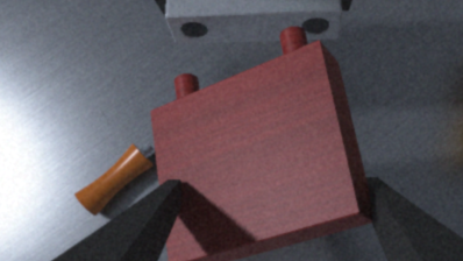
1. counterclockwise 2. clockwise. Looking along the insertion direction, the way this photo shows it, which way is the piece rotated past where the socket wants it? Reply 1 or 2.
1
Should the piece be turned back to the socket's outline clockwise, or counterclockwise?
clockwise
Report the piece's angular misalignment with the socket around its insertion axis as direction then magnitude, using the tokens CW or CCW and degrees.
CCW 24
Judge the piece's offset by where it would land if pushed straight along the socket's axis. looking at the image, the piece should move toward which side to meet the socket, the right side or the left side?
the right side
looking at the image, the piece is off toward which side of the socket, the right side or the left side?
the left side
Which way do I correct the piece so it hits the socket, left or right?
right
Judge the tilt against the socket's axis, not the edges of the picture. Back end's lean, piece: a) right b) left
a
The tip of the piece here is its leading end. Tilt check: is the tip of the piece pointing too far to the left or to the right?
left
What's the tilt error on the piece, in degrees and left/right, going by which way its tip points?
10° left
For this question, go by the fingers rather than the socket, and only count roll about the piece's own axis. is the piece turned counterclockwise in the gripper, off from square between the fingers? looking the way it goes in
yes
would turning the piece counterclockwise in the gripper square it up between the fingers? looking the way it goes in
no
